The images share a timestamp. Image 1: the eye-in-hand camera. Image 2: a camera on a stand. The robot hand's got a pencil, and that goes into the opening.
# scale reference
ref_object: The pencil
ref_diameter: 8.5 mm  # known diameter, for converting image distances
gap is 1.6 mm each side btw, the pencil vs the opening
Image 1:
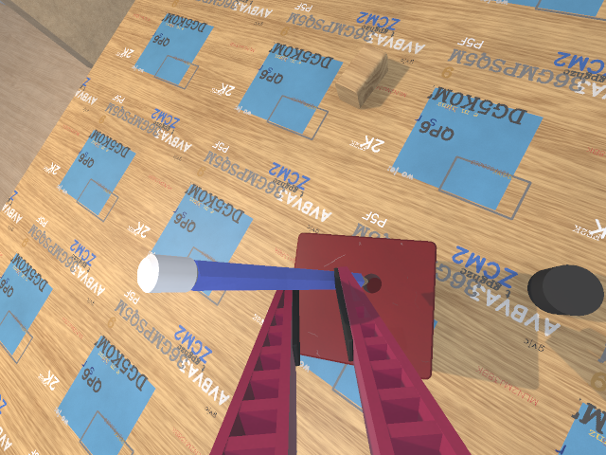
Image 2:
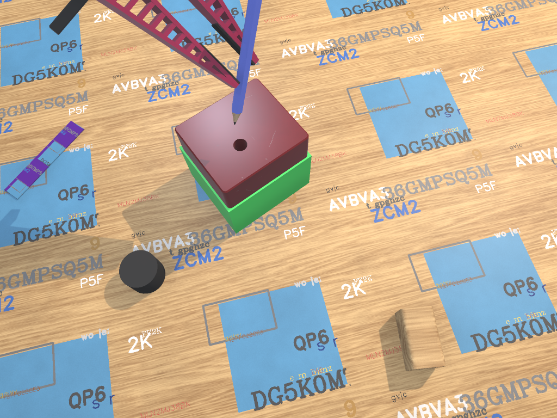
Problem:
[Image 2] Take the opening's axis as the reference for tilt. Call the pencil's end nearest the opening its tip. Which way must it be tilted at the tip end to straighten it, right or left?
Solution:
right
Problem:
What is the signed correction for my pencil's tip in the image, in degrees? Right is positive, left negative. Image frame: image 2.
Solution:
16°
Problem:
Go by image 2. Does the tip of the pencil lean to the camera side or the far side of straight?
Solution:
It leans to the camera side, by 13°.
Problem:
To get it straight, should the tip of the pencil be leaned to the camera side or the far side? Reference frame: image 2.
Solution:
Lean it 13° to the far side.
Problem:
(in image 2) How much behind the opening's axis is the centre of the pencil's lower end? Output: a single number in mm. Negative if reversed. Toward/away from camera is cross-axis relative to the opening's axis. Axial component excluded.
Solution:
0.3
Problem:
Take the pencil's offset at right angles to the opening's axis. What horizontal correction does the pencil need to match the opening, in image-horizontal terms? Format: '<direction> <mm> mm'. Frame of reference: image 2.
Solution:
right 1.1 mm
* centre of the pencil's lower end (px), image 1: (368, 281)
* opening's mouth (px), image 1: (371, 283)
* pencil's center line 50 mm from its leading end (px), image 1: (311, 279)
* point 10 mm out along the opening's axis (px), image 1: (370, 282)
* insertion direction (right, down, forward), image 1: [0.29, 0.23, 0.93]
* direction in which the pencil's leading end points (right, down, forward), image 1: [0.60, 0.15, 0.78]
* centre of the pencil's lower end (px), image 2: (234, 124)
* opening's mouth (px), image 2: (240, 144)
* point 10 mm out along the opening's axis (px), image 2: (238, 138)
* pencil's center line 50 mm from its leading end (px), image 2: (243, 67)
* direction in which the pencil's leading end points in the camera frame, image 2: [-0.20, 0.61, 0.77]
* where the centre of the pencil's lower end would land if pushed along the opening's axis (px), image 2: (238, 144)
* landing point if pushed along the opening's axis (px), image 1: (373, 284)
